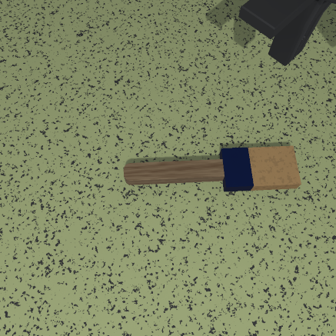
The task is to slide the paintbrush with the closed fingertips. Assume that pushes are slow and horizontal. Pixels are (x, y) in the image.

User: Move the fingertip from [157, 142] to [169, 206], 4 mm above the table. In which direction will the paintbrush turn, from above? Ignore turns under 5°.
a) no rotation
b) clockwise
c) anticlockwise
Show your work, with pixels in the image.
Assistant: In the image, it goes mostly down.
The center of mass is at [224, 170].
The push's line passes left of the center of mass.
Pushing down, left of the center of mass, turns it counterclockwise.
Answer: c
